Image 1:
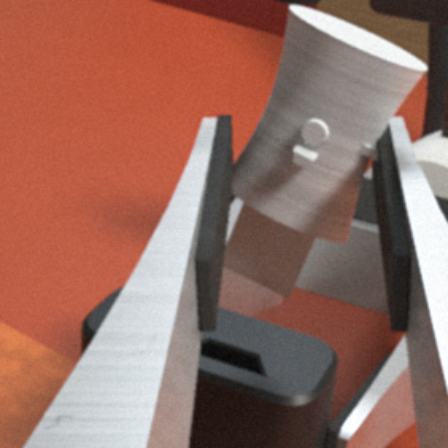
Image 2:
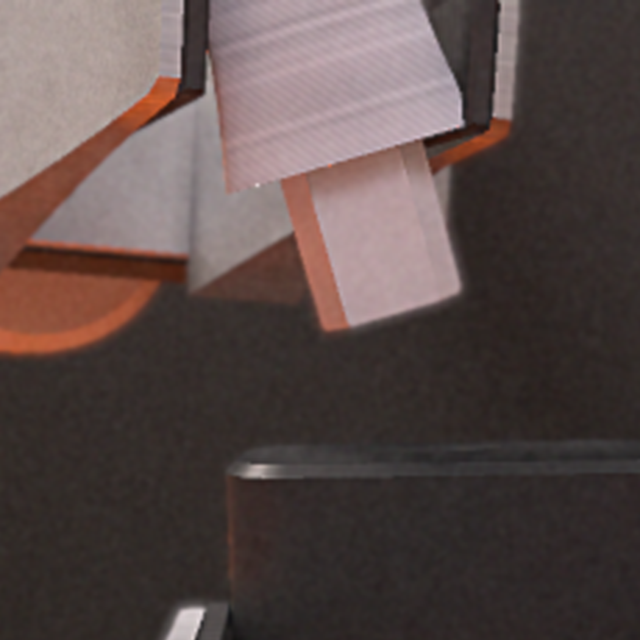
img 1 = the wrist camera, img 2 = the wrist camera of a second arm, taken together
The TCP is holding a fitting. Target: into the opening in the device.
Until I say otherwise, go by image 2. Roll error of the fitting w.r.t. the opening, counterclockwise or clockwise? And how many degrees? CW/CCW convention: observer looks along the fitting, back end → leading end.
5 degrees counterclockwise

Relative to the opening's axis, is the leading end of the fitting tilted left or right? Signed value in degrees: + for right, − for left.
15

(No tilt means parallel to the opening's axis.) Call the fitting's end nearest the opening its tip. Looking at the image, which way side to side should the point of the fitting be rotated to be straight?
Left

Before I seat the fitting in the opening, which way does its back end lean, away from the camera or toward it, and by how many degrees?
Toward the camera, by 3 degrees.

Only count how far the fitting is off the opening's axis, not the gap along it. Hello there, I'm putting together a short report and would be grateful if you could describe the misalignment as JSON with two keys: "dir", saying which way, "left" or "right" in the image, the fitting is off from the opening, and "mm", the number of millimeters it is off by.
{"dir": "left", "mm": 2}

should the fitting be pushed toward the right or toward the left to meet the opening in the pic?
toward the right

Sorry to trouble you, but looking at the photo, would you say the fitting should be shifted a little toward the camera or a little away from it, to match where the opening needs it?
away

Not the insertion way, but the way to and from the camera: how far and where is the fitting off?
6 mm too close to the camera
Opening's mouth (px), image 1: (227, 353)
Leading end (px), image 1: (256, 276)
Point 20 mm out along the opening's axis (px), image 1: (236, 253)
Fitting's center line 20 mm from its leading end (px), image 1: (297, 180)
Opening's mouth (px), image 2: (417, 448)
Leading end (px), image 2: (394, 313)
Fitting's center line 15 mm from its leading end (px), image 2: (348, 148)
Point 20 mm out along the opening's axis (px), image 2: (413, 234)
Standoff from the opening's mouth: 13 mm
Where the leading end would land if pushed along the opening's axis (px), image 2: (397, 455)
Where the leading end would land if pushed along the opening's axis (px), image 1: (250, 340)
